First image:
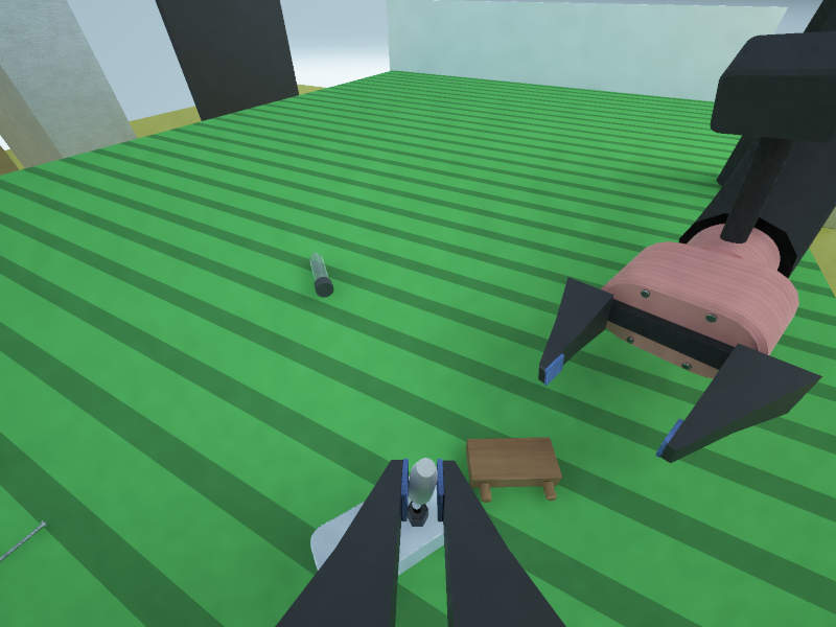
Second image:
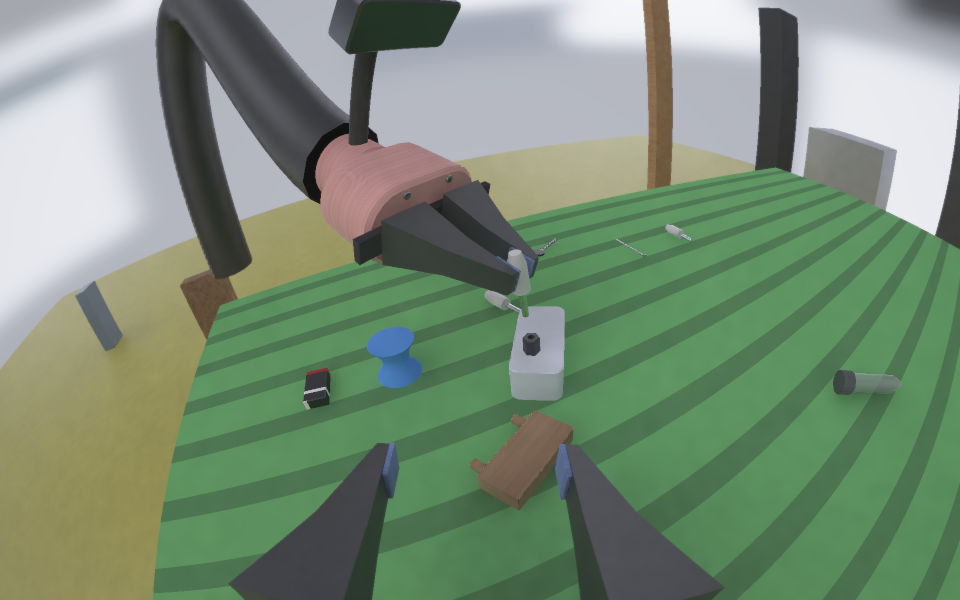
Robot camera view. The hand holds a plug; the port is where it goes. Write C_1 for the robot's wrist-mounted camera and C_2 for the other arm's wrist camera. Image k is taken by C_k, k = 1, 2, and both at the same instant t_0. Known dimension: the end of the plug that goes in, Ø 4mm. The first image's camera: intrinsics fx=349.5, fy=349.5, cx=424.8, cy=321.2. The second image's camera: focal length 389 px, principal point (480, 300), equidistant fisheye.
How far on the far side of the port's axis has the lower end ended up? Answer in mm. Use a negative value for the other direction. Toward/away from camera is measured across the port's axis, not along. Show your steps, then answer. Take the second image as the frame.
The second image: lower end at (526, 315), port at (531, 337)
The first image: lower end at (416, 504), port at (417, 508)
Let g be the gap along the axis, d the offset away from the second image's camera, and s the offset to the right in the second image
s ≈ -2.3 mm
In the second image it looks 12.4 mm out along the axis: 0.79 g + 0.61 d = 12.4
In the first image it looks -0.3 mm across the axis (right is positive): -0.83 d - 0.56 s = -0.3
Solving: g = 14.2 mm, d = 1.9 mm
Answer: 1.9
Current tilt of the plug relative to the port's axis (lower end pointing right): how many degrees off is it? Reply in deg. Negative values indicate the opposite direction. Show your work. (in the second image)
Lower end at (526, 315)
30 mm back along its center line: (518, 271)
If it were straight, that would be at (523, 270)
The difference has a component of 5.0 px left
At about 1.86 px/mm, that's 5.0 / 1.86 = 2.7 mm
Its back end leans asin(2.7 / 30) = 5° that way, so its lower end points right
Answer: 5
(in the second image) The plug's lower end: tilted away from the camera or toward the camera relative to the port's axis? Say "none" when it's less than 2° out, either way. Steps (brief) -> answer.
Lower end at (526, 315)
30 mm back along its center line: (518, 271)
If it were straight, that would be at (523, 270)
The difference has a component of 1.2 px toward the camera
At about 0.88 px/mm, that's 1.2 / 0.88 = 1.4 mm
Its back end leans asin(1.4 / 30) = 3° that way, so its lower end points away from the camera
Answer: away
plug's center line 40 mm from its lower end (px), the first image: (425, 469)
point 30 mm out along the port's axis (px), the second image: (528, 294)
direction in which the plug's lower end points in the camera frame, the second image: [0.20, 0.81, 0.55]
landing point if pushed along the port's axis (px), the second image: (527, 335)
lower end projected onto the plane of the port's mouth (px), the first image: (416, 515)
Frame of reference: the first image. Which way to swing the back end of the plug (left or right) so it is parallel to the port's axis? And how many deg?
left, 5°
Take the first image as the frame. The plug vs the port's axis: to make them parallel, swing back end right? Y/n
no
